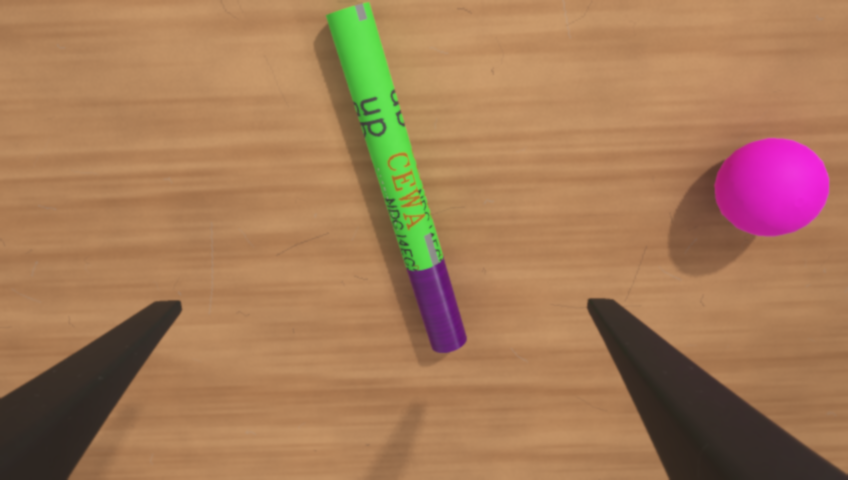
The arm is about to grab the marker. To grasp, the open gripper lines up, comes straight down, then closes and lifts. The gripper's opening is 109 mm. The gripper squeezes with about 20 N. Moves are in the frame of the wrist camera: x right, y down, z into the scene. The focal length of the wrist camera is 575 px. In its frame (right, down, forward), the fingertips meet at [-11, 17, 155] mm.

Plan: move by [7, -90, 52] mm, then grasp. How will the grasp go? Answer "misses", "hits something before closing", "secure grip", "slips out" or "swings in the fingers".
secure grip
